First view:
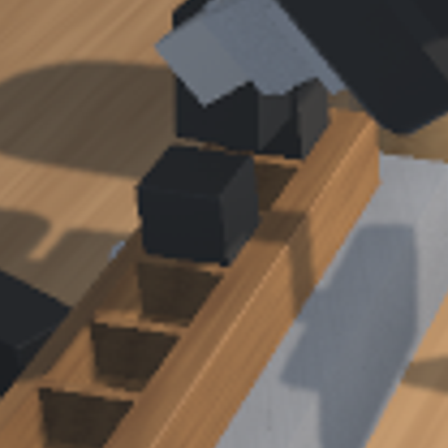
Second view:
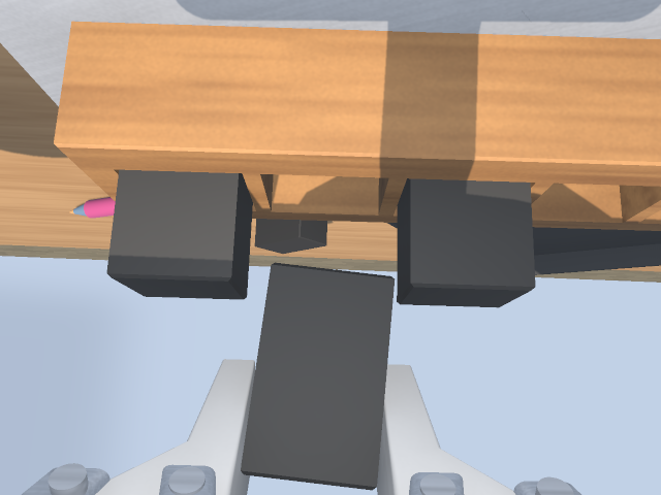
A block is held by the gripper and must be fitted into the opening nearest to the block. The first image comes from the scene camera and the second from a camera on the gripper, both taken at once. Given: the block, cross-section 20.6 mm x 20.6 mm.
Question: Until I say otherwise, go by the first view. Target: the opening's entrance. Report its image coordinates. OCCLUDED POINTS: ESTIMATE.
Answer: (242, 183)
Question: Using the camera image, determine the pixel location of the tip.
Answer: (233, 129)
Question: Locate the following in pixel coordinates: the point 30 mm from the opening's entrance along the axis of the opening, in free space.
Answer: (230, 77)
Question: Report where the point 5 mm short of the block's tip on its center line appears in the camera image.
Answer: (233, 110)
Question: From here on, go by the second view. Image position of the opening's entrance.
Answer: (324, 196)
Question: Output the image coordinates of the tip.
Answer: (331, 283)
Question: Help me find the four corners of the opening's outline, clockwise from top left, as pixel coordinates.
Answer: (260, 174), (389, 178), (378, 215), (271, 212)
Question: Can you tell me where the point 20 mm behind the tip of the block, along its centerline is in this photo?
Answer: (318, 395)
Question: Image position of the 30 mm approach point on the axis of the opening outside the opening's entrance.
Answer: (319, 357)
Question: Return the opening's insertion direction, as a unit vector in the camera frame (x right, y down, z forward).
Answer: [0.03, -0.97, 0.24]
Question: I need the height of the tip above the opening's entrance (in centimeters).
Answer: 1.7
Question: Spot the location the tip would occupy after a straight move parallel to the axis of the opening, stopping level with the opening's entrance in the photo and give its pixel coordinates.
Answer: (334, 196)
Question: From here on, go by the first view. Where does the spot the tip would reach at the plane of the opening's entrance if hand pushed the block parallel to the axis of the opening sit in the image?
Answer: (240, 186)
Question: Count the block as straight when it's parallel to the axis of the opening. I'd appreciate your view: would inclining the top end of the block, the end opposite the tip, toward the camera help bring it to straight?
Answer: Yes
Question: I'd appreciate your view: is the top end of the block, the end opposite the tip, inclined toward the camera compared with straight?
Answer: No
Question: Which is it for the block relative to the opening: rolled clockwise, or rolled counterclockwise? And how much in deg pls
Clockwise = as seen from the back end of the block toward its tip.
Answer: 1° clockwise
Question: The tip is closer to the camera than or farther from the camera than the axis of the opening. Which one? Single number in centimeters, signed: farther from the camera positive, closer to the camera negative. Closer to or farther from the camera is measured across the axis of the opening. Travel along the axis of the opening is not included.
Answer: -0.2
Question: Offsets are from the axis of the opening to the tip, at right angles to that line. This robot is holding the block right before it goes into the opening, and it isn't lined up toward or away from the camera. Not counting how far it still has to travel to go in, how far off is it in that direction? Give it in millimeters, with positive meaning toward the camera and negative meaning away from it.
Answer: +2 mm
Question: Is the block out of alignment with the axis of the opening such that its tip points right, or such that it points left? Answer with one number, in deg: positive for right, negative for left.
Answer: -5
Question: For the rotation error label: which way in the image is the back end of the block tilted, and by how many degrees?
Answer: Right, 5°
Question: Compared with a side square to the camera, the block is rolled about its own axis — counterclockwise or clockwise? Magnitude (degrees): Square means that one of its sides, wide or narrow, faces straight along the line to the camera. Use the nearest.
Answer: 23° clockwise
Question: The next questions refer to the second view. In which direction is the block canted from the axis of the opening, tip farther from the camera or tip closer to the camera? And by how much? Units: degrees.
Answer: 3° farther
